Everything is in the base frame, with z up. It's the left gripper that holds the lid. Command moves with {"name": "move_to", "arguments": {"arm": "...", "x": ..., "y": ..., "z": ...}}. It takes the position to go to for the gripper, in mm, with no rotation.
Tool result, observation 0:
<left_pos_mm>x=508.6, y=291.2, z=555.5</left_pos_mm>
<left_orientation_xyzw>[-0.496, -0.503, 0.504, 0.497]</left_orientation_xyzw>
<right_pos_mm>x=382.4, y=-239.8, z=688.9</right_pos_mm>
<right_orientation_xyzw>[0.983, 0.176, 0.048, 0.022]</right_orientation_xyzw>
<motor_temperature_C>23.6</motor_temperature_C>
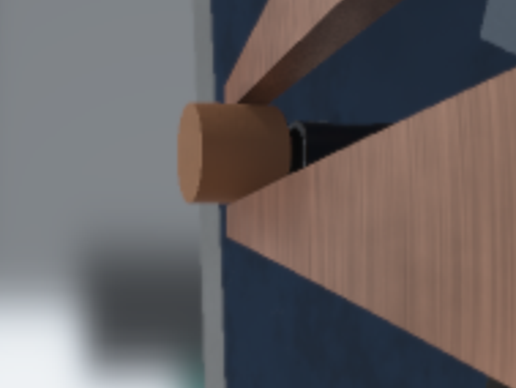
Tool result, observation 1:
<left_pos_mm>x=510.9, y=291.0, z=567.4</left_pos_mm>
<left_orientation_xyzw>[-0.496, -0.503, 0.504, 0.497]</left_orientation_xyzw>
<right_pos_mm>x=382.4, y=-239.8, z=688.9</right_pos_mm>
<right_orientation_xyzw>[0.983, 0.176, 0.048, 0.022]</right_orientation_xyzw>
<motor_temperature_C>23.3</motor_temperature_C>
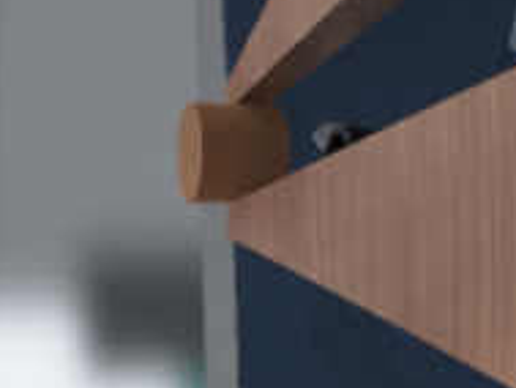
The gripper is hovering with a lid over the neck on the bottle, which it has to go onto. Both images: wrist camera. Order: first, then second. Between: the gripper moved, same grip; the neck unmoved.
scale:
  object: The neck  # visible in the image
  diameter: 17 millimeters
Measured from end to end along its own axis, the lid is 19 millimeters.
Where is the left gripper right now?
x=510.9, y=291.0, z=567.4

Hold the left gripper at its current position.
{"name": "move_to", "arguments": {"arm": "left", "x": 510.9, "y": 291.0, "z": 567.4}}
